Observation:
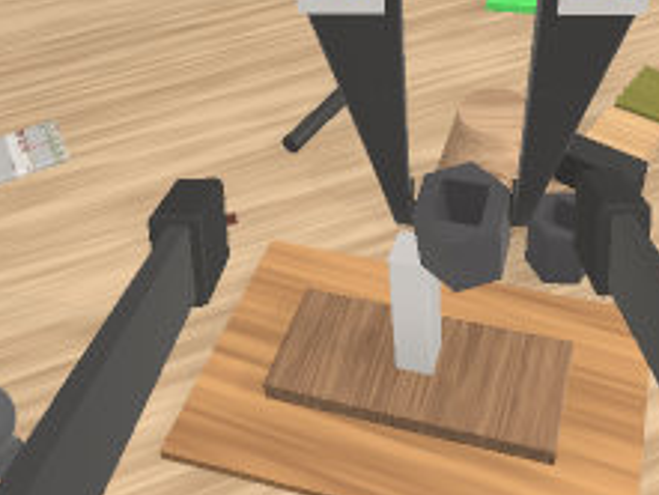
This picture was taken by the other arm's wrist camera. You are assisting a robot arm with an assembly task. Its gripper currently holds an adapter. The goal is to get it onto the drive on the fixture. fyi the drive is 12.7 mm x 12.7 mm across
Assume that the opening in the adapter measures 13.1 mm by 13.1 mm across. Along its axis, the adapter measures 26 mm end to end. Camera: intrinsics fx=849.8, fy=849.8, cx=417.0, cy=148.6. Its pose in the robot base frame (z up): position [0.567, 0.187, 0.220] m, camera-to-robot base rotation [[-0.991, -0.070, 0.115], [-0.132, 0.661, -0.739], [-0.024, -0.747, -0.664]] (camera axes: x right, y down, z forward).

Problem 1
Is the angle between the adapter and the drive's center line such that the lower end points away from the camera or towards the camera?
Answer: away

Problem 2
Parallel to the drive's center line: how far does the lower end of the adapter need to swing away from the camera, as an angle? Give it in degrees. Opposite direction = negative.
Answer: -11

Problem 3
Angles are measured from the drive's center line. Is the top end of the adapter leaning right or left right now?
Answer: Left

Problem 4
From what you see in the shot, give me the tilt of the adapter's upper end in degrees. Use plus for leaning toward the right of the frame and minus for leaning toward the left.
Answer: -4°

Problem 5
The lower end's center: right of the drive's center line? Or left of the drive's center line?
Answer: right

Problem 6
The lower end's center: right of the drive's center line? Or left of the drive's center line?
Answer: right

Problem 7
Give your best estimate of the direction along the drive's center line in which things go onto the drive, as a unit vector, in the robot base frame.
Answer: [0.00, 0.00, -1.00]

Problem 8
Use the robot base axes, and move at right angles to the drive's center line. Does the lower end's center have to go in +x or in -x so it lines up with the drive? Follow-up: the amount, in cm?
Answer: 1.54 cm +x

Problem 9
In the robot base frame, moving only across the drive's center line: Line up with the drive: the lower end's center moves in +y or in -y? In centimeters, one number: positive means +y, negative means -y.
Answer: -0.26

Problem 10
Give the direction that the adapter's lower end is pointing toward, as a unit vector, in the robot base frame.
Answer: [-0.04, -0.20, -0.98]

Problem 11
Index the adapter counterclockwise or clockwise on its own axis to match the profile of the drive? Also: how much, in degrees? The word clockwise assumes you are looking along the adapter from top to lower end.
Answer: 0°

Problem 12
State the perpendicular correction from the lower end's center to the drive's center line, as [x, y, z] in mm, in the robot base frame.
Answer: [15.4, -2.6, 0.0]

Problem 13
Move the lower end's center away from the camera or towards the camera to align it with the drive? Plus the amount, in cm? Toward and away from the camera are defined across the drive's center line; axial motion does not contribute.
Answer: 0.45 cm away

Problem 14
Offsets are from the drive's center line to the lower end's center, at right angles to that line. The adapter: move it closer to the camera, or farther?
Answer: Farther

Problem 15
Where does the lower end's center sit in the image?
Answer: (465, 252)

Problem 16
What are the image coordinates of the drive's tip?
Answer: (414, 249)

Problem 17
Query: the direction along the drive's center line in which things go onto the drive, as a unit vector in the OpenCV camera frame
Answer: [0.02, 0.75, 0.66]

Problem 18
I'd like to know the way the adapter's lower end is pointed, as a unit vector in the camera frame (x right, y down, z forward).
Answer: [0.09, 0.60, 0.80]

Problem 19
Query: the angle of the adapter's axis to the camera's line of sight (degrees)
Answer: 30

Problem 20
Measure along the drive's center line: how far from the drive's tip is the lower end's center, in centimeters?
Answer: 0.37 cm

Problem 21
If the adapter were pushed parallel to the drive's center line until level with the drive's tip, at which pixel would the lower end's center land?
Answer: (465, 260)
